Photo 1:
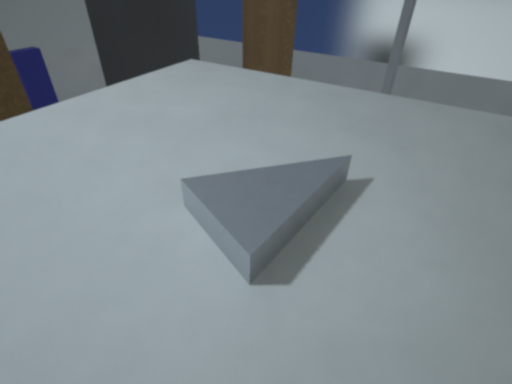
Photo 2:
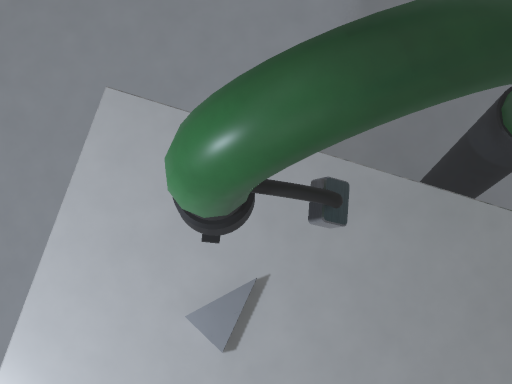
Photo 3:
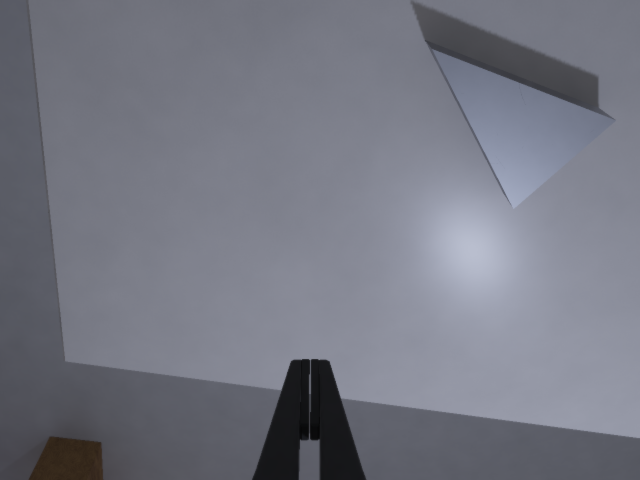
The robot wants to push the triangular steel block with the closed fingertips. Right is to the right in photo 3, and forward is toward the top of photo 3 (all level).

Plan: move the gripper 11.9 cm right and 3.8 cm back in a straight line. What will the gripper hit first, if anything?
Nothing
